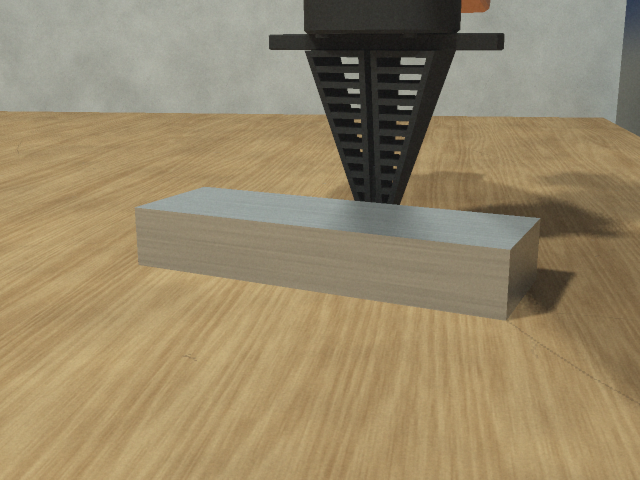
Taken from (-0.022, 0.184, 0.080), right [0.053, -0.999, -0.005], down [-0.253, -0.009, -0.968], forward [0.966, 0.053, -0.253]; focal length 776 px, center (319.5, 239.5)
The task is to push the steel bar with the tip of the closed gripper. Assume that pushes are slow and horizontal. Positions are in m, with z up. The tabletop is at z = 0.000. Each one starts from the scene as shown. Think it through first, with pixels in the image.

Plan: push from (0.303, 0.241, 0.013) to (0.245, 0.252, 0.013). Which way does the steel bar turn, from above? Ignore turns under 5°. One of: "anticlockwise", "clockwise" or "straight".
Center of mass: (330, 242)
Path: (226, 199) to (168, 232)
Looking along the push, its line passes 0.058 m right of the center of mass.
Pushing on the right turns it counterclockwise.
Answer: anticlockwise

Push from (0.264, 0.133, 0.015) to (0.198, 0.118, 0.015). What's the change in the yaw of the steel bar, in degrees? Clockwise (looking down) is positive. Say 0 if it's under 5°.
Center of mass: (330, 242)
Path: (497, 217) to (585, 268)
Looking along the push, its line passes 0.065 m left of the center of mass.
Pushing on the left turns it clockwise.
Answer: 15

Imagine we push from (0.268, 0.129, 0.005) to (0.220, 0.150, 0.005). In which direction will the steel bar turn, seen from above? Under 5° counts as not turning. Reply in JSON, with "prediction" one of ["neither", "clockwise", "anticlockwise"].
Center of mass: (330, 242)
Path: (503, 240) to (465, 277)
Looking along the push, its line passes 0.049 m left of the center of mass.
Pushing on the left turns it clockwise.
Answer: {"prediction": "clockwise"}

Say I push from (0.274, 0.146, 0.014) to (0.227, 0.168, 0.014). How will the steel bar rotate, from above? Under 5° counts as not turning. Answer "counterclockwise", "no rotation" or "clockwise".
Center of mass: (330, 242)
Path: (458, 213) to (407, 244)
Looking along the push, its line passes 0.030 m left of the center of mass.
Pushing on the left turns it clockwise.
Answer: clockwise
